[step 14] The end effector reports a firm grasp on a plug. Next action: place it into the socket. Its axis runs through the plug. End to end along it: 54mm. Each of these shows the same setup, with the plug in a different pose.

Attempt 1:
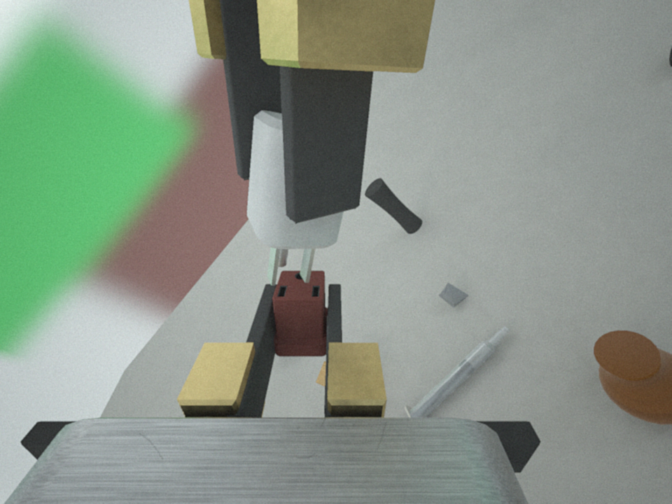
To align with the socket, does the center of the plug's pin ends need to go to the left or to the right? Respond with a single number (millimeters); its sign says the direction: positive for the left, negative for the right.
-6
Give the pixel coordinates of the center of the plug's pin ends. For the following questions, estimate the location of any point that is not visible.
(284, 272)
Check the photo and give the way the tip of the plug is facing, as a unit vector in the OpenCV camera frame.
[-0.20, 0.88, 0.44]

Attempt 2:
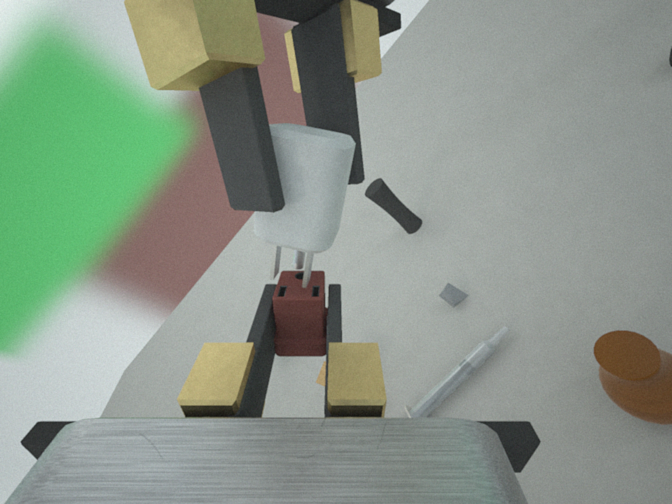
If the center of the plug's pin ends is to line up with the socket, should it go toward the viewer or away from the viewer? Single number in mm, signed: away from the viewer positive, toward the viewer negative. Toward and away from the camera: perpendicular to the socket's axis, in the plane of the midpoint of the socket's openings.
-4
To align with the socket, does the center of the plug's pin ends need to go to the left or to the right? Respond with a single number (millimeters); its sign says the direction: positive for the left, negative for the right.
-2
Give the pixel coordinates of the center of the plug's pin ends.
(293, 273)
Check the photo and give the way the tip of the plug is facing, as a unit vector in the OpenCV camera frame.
[-0.17, 0.88, 0.43]

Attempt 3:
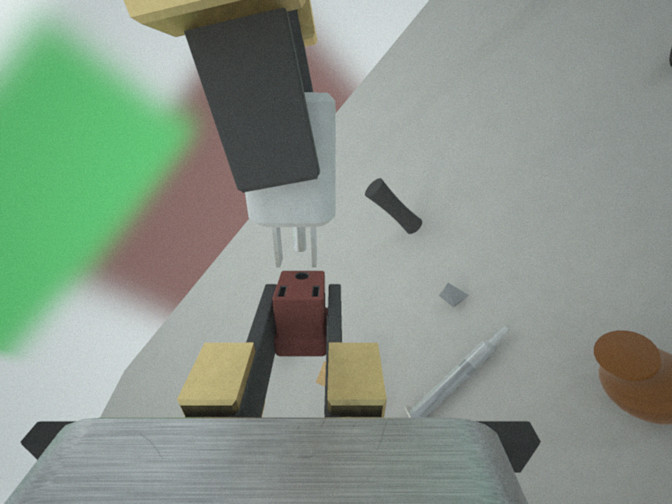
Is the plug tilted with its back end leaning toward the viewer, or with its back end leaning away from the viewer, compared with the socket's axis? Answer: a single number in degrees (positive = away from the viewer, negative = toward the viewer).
0
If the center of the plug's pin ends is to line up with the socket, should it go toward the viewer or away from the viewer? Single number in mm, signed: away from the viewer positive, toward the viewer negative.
0
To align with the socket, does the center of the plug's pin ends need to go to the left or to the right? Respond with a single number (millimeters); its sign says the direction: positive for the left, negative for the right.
0
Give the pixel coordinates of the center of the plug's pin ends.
(298, 256)
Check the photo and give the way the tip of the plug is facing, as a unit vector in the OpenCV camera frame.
[0.00, 0.89, 0.46]

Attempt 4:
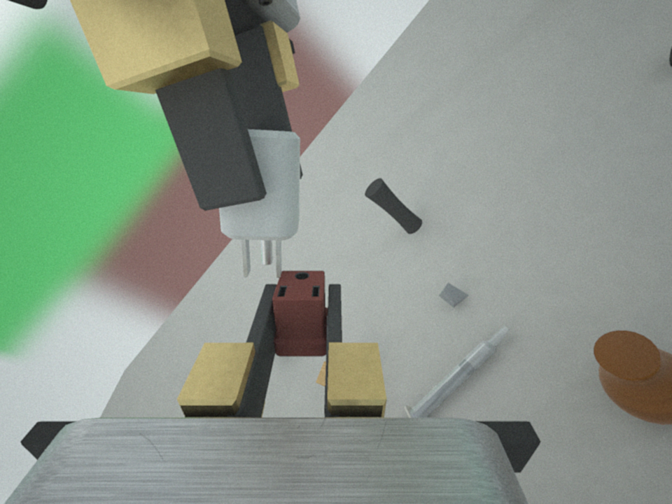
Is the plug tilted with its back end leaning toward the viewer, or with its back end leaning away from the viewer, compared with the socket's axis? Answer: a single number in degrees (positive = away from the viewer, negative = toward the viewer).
+5
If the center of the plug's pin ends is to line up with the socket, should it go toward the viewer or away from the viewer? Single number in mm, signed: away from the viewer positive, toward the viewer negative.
-13
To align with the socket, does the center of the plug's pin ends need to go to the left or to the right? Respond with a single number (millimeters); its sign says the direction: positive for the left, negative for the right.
-14
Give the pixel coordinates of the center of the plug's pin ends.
(265, 269)
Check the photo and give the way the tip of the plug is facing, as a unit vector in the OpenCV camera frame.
[-0.05, 0.93, 0.36]

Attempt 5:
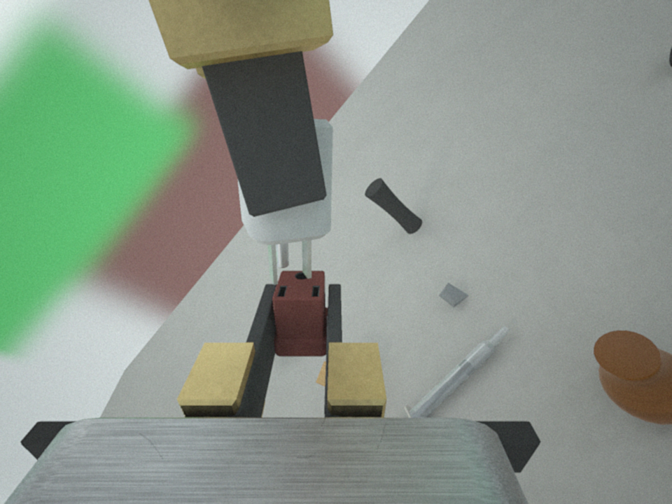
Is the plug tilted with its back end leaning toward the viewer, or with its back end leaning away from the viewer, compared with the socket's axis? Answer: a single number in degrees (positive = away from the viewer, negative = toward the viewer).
+3
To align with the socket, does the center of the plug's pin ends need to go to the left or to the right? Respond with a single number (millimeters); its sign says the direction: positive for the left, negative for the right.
-5
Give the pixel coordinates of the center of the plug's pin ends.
(287, 272)
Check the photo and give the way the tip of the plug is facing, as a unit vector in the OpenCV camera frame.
[-0.03, 0.92, 0.40]
